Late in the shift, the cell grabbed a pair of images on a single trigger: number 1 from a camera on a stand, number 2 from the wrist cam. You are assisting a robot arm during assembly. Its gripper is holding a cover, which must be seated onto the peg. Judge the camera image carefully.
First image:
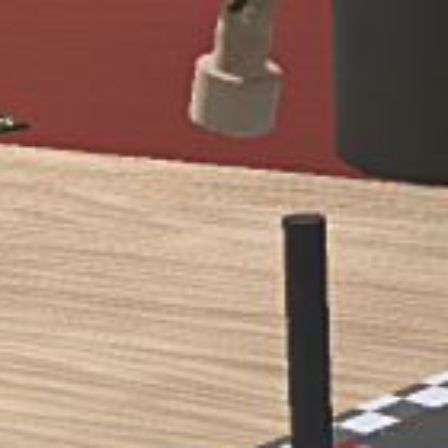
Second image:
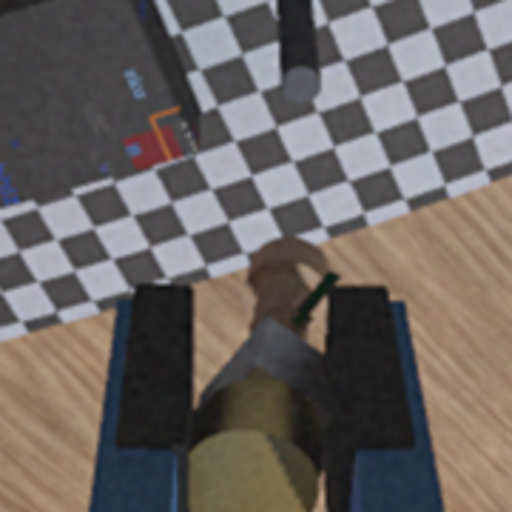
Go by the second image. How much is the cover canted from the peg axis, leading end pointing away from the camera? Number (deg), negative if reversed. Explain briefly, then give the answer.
If it were straight, the cover would be seen about 38° from end-on
It's seen about 28° from end-on
Its back end leans 38 - 28 = 10° toward the camera, so its leading end points away from the camera
Answer: 10
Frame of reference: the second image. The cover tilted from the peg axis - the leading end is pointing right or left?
right
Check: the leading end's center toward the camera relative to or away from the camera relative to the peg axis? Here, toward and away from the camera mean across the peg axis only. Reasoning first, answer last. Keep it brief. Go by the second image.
The second image: leading end at (289, 272), peg at (301, 85)
The first image: leading end at (231, 120), peg at (304, 218)
Let g be the gap along the axis, d the offset away from the second image's camera, and s the offset to the right in the second image
s ≈ -3.4 mm
In the second image it looks 28.4 mm out along the axis: 0.5 g + 0.87 d + 0.02 s = 28.4
In the first image it looks 14.9 mm out along the axis: 0.96 g + 0.24 d - 0.13 s = 14.9
Solving: g = 8.0 mm, d = 28.1 mm
Answer: away
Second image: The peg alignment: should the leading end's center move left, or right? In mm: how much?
right, 3.4 mm
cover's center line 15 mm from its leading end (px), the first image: (245, 26)
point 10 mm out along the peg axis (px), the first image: (301, 148)
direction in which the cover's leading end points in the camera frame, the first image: [-0.13, 0.93, 0.35]
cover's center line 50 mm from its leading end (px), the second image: (254, 461)
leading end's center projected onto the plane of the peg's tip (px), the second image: (288, 240)
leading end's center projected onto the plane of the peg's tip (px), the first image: (233, 173)
